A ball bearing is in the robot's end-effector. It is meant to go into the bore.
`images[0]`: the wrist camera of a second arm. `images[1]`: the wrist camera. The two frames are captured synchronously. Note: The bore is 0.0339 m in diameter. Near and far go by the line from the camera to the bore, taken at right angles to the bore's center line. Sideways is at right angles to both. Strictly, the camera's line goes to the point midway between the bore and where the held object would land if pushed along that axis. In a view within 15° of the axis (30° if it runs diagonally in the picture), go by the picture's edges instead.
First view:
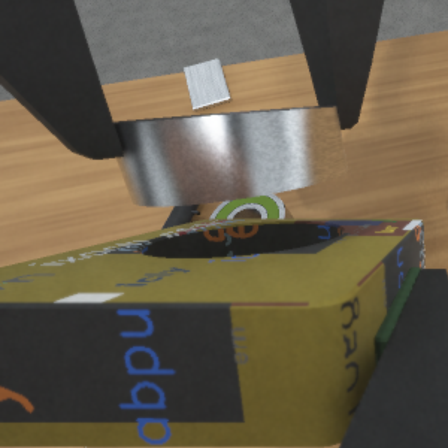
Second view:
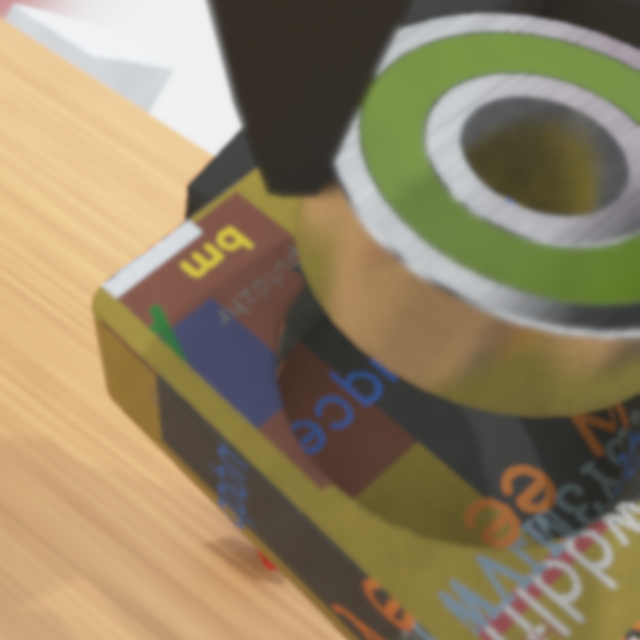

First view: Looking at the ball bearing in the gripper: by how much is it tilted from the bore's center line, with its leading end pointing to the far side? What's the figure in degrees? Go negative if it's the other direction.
4.0

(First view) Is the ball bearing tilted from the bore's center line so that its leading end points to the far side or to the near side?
Far side

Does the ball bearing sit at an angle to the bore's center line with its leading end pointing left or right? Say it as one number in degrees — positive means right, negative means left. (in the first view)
7.4

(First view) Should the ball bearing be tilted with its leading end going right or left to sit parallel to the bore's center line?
Left

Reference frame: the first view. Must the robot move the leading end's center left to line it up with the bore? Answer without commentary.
Yes

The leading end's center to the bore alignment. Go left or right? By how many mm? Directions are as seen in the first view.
Left, 1 mm

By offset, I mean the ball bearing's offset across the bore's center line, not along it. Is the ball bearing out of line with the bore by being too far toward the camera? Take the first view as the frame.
Yes

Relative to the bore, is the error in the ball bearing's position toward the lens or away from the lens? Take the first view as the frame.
Toward the lens
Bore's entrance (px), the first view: (252, 235)
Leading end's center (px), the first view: (251, 181)
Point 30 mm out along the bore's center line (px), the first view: (234, 76)
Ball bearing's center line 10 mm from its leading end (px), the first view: (236, 125)
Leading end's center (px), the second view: (487, 246)
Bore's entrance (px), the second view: (461, 369)
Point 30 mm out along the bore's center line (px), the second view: (548, 160)
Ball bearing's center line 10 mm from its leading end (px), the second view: (533, 170)
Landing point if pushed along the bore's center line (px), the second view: (461, 312)
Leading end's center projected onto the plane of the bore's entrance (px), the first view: (258, 241)
